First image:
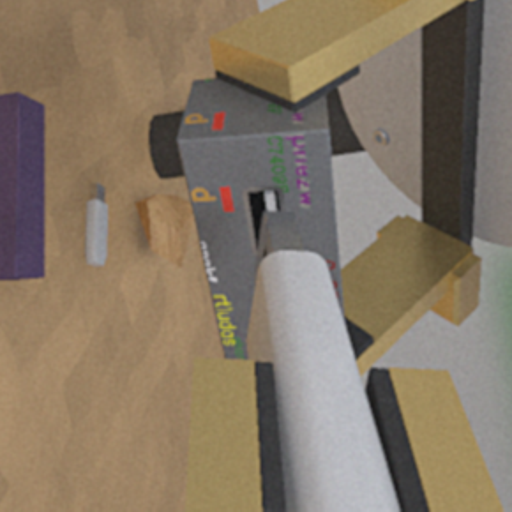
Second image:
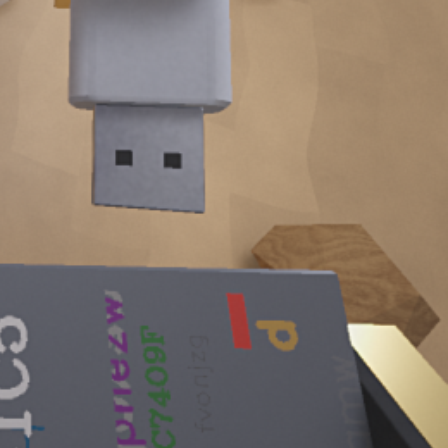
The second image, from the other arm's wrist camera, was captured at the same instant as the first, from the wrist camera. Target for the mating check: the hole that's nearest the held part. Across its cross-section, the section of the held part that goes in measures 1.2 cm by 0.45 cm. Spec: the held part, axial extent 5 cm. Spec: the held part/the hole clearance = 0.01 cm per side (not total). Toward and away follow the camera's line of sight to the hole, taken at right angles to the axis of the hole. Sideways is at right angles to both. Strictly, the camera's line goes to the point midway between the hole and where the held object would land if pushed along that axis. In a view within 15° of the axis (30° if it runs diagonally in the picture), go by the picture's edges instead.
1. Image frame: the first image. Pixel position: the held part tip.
(273, 243)
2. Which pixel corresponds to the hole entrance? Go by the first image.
(267, 221)
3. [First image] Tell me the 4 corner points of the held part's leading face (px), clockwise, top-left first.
(263, 209), (294, 211), (282, 276), (253, 275)
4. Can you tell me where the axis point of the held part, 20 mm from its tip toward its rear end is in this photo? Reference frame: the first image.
(294, 353)
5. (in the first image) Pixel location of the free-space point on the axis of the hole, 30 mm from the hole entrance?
(259, 394)
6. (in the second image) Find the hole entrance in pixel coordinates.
(134, 270)
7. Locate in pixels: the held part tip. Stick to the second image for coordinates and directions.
(145, 209)
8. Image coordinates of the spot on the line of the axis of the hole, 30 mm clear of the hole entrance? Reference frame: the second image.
(109, 30)
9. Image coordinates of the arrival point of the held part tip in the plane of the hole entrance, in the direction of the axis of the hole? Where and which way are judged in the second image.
(152, 270)
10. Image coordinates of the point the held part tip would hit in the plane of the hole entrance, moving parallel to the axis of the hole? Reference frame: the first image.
(274, 213)
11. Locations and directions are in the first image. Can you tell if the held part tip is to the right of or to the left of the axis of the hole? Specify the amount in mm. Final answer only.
1 mm right
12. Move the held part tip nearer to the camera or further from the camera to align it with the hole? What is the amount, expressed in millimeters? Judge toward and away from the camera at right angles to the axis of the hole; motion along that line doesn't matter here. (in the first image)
2 mm further
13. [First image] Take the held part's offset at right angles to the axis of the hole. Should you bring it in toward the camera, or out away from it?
Out away from it
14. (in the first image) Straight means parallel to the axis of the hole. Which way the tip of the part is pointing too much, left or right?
It points too much to the left.
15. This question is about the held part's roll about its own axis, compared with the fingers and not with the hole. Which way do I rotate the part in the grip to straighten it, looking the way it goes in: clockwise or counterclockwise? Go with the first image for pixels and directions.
counterclockwise
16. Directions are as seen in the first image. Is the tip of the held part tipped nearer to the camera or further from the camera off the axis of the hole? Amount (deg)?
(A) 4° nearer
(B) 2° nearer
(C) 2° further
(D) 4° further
D
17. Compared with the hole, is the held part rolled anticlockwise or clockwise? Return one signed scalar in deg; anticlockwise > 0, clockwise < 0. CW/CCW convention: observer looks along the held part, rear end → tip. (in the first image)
-15
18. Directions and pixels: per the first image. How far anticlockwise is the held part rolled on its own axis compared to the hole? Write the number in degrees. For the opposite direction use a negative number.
-15
